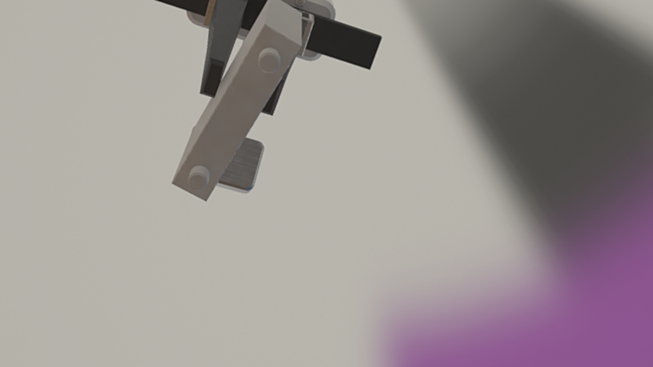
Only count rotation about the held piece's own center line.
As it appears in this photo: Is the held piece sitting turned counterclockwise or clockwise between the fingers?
clockwise
